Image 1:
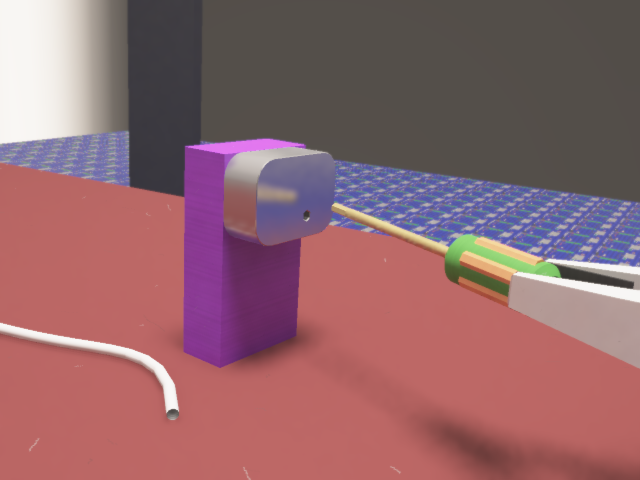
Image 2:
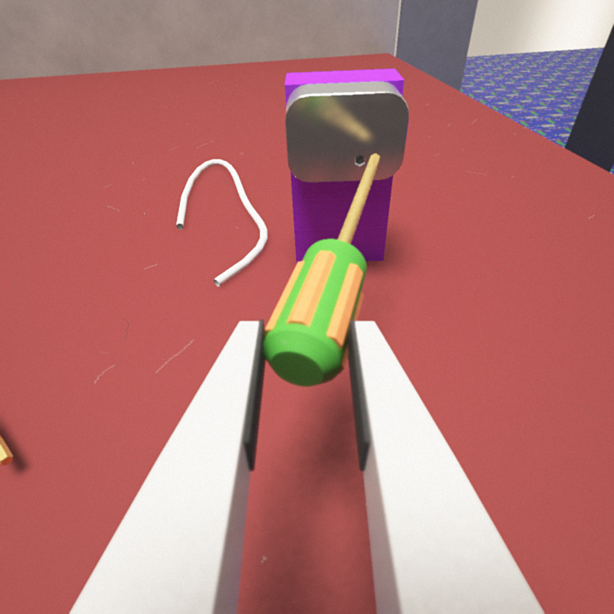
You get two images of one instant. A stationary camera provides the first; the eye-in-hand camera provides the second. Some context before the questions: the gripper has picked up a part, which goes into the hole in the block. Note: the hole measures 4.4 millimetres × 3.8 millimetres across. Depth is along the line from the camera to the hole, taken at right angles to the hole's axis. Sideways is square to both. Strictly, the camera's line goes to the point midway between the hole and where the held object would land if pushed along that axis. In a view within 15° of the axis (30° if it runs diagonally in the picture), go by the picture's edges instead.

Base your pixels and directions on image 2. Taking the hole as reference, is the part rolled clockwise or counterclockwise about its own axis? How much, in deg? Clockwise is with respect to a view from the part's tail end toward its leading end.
clockwise, 2 degrees
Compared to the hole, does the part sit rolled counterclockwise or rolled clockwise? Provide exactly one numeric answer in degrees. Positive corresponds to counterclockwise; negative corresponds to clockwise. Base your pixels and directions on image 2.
-2
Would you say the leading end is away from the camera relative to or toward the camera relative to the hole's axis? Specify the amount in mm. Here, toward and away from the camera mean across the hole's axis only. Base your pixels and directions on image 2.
toward, 2.9 mm
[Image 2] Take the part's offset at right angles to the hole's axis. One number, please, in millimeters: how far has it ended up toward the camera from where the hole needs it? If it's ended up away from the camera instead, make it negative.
+2.9 mm
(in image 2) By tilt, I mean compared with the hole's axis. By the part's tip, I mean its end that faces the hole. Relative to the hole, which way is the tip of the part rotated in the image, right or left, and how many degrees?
Right, 16 degrees
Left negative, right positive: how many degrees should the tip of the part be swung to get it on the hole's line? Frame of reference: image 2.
-16°
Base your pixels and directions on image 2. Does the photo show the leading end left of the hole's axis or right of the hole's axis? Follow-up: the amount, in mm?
right, 6.4 mm
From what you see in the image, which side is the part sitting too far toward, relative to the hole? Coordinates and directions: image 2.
The right
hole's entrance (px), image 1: [306, 215]
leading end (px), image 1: [334, 207]
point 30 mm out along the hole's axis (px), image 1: [363, 229]
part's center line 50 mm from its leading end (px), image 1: [414, 239]
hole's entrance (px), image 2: [359, 160]
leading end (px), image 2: [375, 158]
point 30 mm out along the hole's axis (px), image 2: [367, 189]
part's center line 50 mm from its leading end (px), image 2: [352, 220]
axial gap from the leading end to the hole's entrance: 11.0 mm
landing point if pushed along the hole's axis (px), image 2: [372, 148]
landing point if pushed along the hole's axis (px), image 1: [314, 202]
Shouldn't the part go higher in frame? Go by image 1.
No
